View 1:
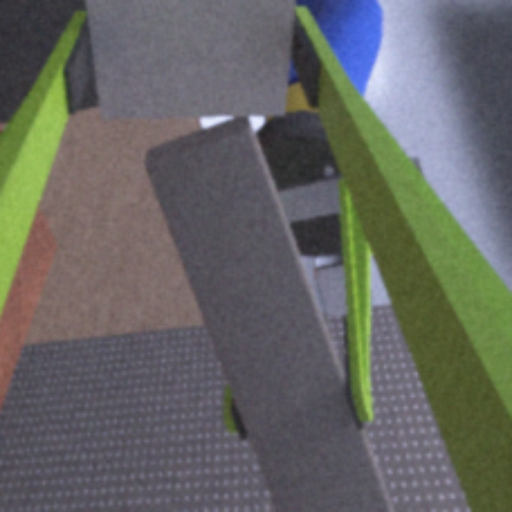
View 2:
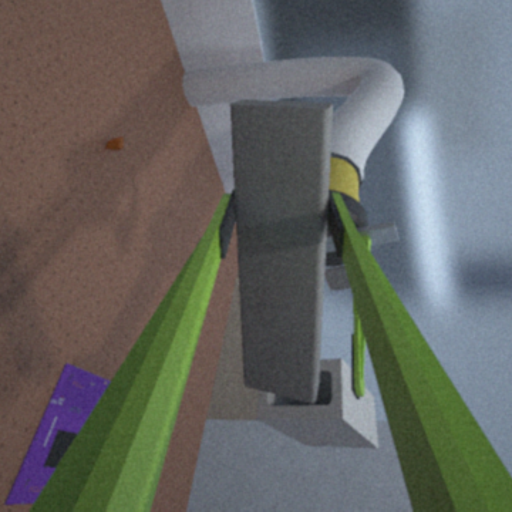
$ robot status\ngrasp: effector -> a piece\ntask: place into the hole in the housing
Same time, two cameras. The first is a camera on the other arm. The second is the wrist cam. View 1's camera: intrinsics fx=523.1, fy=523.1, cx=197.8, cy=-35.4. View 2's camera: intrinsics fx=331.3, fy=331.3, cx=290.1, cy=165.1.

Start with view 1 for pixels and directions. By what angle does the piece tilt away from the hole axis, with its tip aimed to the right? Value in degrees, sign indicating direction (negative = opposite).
-19
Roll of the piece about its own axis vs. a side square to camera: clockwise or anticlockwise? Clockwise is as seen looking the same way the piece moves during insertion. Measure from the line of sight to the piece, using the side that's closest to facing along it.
Anticlockwise
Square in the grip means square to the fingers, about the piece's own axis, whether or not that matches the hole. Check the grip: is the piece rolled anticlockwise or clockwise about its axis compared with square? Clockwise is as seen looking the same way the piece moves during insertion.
Clockwise
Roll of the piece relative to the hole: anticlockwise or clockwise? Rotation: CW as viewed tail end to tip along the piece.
Clockwise
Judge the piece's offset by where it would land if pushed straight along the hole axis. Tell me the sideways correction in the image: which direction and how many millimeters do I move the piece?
Left, 1.3 mm
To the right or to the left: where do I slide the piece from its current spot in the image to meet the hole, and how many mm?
To the left, 1.3 mm
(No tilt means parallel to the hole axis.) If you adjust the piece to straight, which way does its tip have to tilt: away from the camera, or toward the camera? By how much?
Toward the camera, 25 degrees
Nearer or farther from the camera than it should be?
farther
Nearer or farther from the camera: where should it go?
nearer
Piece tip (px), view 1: (197, 138)
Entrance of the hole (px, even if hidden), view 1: (192, 84)
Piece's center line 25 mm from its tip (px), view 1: (223, 206)
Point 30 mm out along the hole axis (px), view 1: (193, 154)
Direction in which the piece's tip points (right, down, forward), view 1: [-0.35, -0.94, -0.05]
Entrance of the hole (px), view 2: (299, 387)
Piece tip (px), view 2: (281, 381)
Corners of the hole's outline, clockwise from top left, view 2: (270, 372), (331, 370), (332, 405), (266, 405)
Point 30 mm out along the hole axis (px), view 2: (277, 370)
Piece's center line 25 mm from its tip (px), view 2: (281, 343)
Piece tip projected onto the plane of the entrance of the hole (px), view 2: (300, 396)
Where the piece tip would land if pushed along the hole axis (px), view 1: (196, 75)
